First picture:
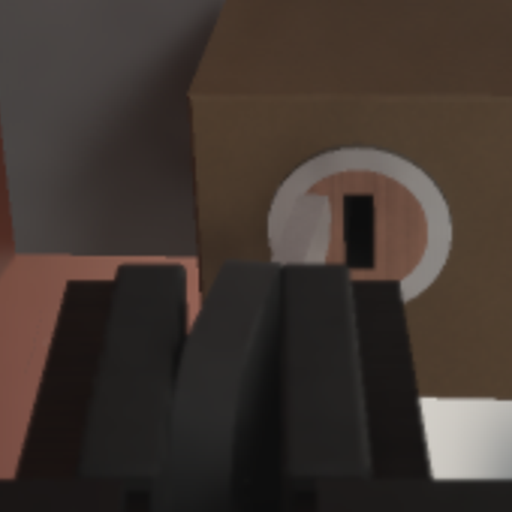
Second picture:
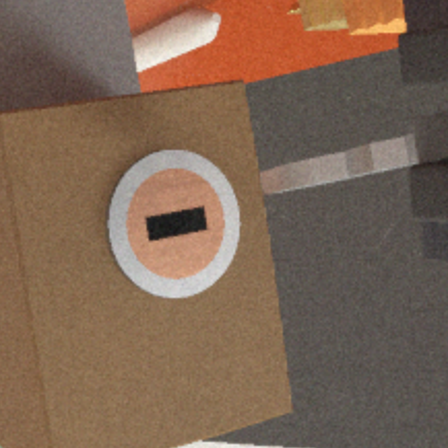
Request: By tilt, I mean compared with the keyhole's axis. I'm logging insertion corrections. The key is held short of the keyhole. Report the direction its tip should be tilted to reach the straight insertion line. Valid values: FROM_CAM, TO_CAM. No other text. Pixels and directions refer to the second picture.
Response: FROM_CAM

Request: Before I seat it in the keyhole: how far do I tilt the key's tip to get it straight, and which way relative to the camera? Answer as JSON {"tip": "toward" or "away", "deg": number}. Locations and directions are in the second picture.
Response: {"tip": "away", "deg": 5}

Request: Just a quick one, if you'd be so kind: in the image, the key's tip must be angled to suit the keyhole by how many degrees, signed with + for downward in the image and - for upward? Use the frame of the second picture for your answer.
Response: -4°

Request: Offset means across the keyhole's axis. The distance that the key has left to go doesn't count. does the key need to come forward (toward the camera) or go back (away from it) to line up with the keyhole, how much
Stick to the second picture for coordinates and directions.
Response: forward, 6.6 mm

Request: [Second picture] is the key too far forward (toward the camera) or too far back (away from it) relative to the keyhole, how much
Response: too far back, 6.6 mm

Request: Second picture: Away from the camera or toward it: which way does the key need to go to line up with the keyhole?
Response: toward

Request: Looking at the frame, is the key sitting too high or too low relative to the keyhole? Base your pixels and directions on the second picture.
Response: Too high
